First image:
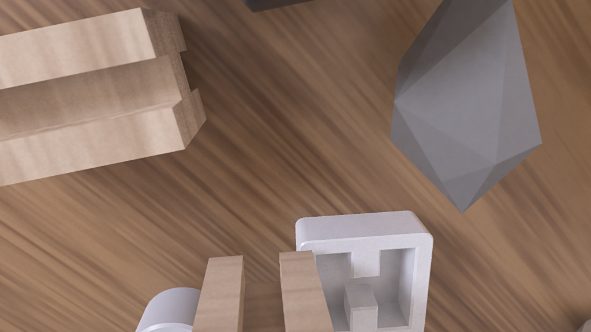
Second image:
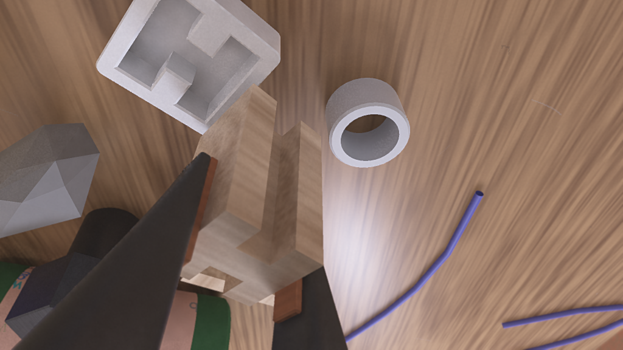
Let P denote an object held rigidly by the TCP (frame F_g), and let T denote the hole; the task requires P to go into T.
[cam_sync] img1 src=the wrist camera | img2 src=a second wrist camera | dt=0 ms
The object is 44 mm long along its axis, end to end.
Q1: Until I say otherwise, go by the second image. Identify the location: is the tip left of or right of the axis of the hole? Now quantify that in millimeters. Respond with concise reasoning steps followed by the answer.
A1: Tip at (260, 136), hole at (188, 63)
Gap along the axis ≈ 3.5 mm
Pushed straight in, it lands at (261, 129)
Its miss has a component of 83.1 px right
Scale that way ≈ 3.66 px/mm
Offset = 83.1 / 3.66 = 22.7 mm
Final answer: Right, 22.7 mm
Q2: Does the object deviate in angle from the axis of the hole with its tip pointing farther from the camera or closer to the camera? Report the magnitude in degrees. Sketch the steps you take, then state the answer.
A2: If it were straight, the object would be seen about 37° from end-on
It's seen about 39° from end-on
Its tail end leans 39 - 37 = 2° farther from the camera, so its tip points closer to the camera
Final answer: Closer, 2°
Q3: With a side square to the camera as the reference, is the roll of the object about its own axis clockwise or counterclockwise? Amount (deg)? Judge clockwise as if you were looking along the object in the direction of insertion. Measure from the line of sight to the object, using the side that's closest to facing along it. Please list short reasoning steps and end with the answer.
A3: Across its tip, its midline runs from (225, 111) to (292, 159)
Square to the camera, that would run from (217, 129) to (302, 143)
So it's rolled about 32° clockwise
Final answer: Clockwise, 32°
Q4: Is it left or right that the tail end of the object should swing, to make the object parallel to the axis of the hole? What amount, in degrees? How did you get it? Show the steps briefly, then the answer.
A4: Tip at (260, 136)
30 mm back along its center line: (248, 214)
If it were straight, that would be at (255, 212)
The difference has a component of 7.1 px left
At about 4.19 px/mm, that's 7.1 / 4.19 = 1.7 mm
Its tail end leans asin(1.7 / 30) = 3° that way, so its tip points right
Final answer: Right, 3°
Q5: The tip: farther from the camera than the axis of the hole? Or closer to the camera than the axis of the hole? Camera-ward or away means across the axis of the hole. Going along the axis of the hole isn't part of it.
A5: Farther
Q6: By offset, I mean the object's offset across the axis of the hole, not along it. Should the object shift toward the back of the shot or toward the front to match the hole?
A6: Toward the front
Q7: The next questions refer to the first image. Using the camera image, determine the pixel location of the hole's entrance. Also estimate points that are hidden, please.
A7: (365, 293)
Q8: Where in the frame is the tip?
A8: (263, 297)
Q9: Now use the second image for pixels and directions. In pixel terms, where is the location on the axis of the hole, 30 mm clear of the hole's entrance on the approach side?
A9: (162, 132)
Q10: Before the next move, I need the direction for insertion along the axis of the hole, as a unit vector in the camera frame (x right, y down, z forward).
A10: [-0.06, -0.68, 0.73]
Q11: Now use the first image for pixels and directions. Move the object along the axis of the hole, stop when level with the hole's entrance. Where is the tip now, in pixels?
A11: (264, 288)
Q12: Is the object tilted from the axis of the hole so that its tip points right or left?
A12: Left
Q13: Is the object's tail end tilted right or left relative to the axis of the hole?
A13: Right
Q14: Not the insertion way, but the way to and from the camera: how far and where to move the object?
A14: 7.6 mm farther from the camera
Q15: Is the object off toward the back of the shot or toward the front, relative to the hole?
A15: Toward the front
